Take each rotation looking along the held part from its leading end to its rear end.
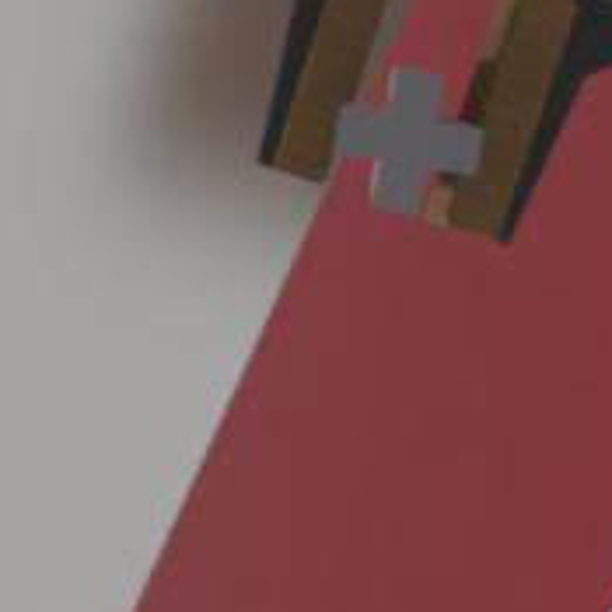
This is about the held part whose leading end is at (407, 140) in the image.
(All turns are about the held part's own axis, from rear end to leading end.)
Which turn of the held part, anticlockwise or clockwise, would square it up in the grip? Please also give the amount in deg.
clockwise, 8°
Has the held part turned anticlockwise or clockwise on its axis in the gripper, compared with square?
anticlockwise
